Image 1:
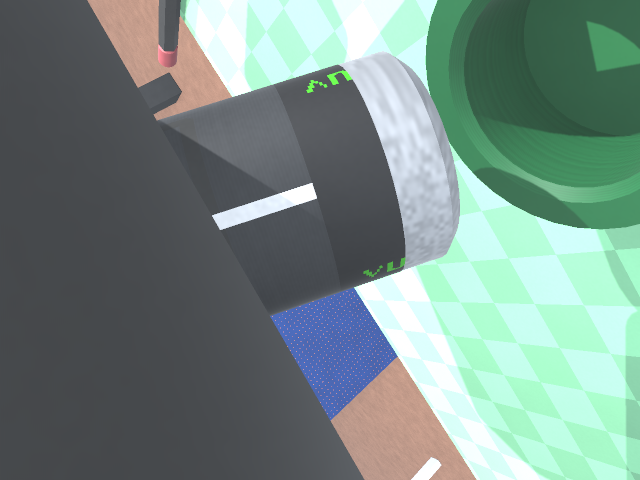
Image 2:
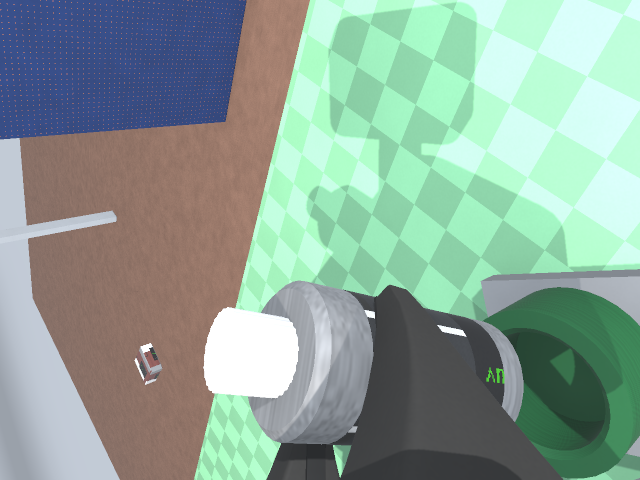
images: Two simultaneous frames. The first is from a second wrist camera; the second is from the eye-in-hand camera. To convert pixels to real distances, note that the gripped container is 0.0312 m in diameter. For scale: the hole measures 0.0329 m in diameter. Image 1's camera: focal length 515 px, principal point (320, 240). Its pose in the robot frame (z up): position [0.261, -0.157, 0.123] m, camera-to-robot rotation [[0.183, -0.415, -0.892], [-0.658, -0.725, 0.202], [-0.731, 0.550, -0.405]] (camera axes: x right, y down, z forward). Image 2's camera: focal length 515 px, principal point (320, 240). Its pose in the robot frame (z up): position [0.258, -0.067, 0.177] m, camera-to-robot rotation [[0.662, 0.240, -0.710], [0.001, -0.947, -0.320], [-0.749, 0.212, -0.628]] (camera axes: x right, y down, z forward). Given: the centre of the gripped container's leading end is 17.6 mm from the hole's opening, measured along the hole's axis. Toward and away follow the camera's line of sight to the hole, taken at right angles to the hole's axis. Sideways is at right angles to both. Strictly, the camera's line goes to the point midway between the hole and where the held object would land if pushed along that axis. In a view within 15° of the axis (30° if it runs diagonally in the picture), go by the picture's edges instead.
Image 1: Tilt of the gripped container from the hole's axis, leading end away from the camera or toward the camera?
Toward

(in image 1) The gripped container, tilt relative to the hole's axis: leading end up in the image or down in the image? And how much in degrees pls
Down, 19°

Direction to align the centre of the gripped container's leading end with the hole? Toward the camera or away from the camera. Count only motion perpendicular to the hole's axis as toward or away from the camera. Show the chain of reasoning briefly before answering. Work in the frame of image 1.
Image 1: leading end at (418, 154), hole at (550, 96)
Image 2: leading end at (474, 383), hole at (536, 393)
Let g be the gap along the axis, d the offset away from image 1's camera, and s the offset downward in image 1
s ≈ -5.0 mm
In image 1 it looks 18.3 mm out along the axis: 0.62 g + 0.78 d + 0.04 s = 18.3
In image 2 it looks -10.7 mm across the axis (down is positive): -0.95 d + 0.33 s = -10.7
Solving: g = 17.9 mm, d = 9.5 mm
Answer: Toward
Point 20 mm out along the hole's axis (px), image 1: (465, 163)
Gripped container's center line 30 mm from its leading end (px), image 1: (225, 217)
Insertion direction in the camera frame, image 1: [0.73, -0.55, 0.41]
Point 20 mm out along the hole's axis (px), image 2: (496, 426)
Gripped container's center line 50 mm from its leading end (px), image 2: (306, 360)
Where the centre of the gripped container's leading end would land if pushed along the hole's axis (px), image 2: (510, 358)
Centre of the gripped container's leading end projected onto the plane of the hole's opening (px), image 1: (488, 102)

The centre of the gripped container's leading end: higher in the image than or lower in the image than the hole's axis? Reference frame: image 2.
Higher

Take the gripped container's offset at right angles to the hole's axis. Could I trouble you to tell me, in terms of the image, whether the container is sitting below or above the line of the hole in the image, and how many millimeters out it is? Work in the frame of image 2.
Above, 10.8 mm
